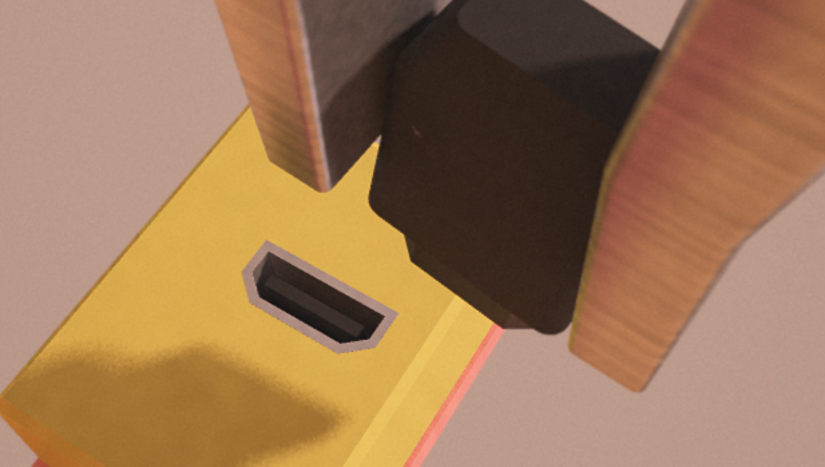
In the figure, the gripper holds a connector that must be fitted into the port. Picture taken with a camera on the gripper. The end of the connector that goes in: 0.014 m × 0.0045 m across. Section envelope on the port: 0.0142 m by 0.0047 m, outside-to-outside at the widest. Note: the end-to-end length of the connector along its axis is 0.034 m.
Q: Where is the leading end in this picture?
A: (470, 277)
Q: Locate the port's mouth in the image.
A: (312, 301)
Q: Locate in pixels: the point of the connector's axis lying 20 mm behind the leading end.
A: (520, 158)
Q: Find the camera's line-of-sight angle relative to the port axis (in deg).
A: 27
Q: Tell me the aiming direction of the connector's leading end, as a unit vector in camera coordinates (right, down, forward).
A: [-0.15, 0.52, 0.84]
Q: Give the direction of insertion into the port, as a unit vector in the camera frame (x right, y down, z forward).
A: [0.03, 0.56, 0.83]
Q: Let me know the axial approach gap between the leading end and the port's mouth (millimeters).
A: 14
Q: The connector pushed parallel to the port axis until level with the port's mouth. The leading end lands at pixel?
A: (469, 346)
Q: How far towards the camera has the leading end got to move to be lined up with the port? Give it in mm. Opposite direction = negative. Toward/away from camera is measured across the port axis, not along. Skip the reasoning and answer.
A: -7
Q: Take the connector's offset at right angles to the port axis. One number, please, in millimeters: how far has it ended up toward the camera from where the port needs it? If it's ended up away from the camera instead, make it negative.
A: +7 mm
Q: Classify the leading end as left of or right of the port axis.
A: right
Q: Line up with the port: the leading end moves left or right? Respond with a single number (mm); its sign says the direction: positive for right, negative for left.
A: -15
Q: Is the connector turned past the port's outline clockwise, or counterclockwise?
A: clockwise
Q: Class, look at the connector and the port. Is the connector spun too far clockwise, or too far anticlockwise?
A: clockwise
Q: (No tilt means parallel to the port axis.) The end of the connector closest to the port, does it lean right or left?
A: It leans left.
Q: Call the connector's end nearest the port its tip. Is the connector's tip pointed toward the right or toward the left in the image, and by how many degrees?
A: Toward the left, 10°
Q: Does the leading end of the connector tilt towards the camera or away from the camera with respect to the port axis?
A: away
